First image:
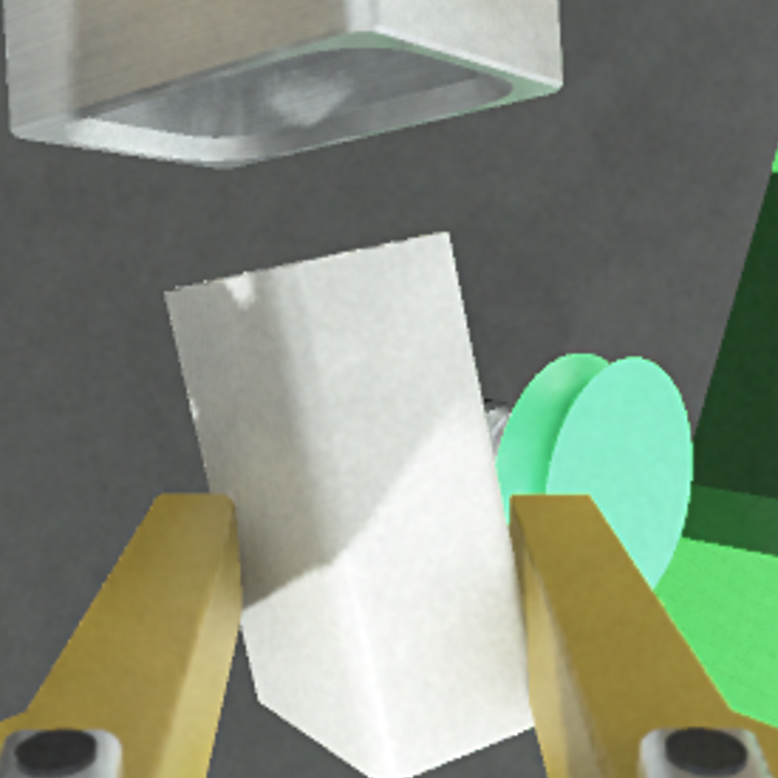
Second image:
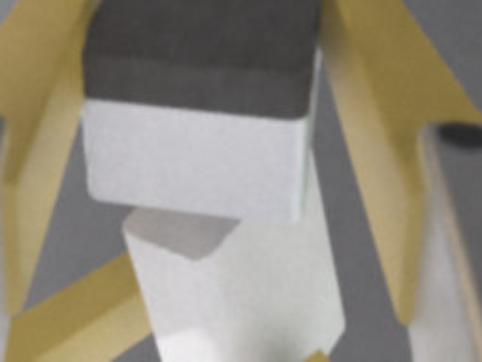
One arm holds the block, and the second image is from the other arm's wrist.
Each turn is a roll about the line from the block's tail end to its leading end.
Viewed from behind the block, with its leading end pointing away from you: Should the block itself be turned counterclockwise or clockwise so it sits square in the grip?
Counterclockwise

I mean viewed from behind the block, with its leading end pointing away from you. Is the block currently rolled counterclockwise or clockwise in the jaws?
Clockwise

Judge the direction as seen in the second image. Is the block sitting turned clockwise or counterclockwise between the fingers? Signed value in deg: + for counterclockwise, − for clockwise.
25

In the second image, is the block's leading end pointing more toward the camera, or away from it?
Toward

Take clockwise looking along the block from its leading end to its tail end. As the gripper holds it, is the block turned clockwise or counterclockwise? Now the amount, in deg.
25° counterclockwise
